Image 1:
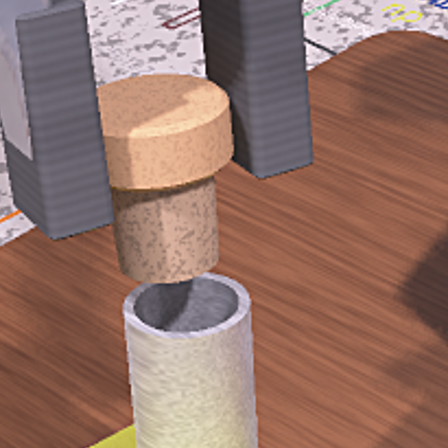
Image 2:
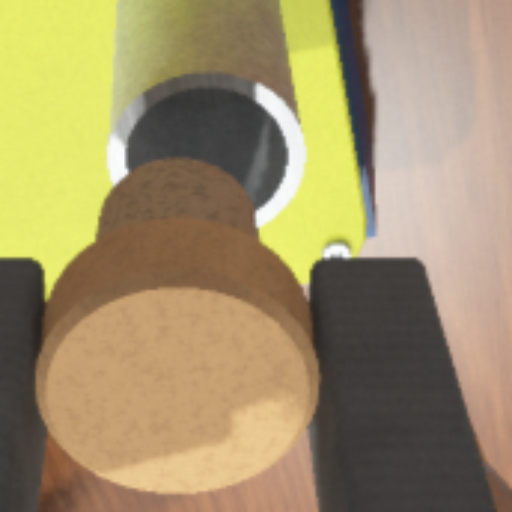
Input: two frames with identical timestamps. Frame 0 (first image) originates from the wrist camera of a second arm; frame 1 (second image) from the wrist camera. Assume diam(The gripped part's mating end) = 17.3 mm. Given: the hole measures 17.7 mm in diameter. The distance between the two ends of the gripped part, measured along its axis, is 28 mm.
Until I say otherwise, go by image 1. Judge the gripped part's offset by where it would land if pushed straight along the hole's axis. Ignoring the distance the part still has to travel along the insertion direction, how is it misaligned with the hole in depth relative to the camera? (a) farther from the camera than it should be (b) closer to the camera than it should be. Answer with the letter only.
b
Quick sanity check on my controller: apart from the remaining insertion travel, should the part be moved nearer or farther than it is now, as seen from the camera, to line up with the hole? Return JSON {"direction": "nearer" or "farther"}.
{"direction": "farther"}
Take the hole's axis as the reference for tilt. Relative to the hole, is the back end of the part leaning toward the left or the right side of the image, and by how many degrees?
Toward the left side, 2.0 degrees
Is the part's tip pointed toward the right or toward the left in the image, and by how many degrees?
Toward the right, 2.0°
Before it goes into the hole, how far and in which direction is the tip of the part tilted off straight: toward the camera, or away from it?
3.1° toward the camera
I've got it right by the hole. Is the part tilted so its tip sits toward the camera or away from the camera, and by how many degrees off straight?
Tip toward the camera, 3.1°
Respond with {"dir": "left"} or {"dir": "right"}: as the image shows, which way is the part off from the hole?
{"dir": "left"}
